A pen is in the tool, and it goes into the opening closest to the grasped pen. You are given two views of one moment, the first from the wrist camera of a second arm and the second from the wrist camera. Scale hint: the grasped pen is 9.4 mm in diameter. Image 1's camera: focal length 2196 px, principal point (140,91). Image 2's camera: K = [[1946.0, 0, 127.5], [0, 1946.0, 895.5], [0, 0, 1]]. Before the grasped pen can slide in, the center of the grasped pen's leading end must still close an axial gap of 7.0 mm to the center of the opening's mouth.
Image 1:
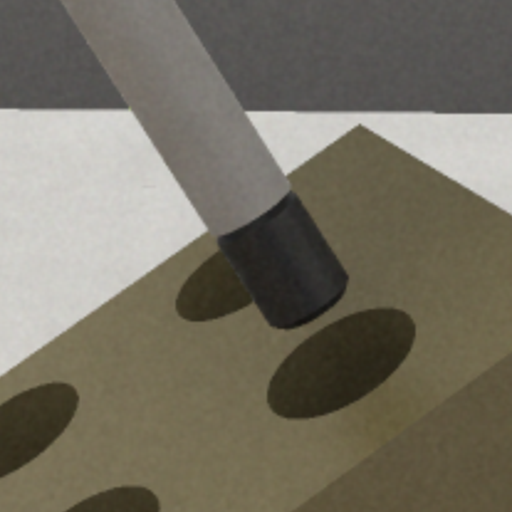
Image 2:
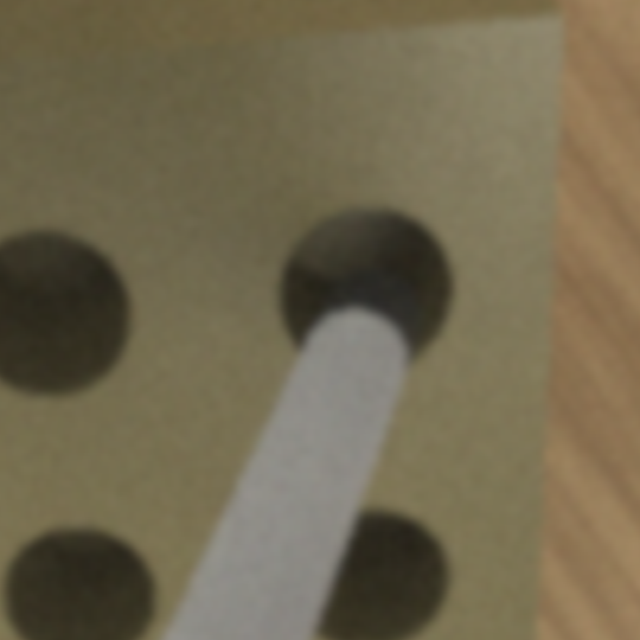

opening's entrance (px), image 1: (340,362)
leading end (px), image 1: (313,308)
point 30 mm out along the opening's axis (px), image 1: (194,128)
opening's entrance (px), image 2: (365,294)
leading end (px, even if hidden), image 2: (375,315)
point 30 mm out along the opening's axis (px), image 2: (381,419)
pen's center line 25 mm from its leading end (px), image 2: (331,419)
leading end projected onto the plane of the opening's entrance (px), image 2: (371,288)
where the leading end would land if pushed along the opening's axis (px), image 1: (346,361)

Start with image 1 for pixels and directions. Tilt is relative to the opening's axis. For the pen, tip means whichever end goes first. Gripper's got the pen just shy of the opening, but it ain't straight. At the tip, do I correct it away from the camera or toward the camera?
Away

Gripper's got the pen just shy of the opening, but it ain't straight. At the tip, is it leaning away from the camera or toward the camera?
Toward

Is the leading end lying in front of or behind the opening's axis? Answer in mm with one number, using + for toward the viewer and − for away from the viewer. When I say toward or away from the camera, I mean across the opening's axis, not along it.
0.5

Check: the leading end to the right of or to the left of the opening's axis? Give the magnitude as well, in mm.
0.6 mm right
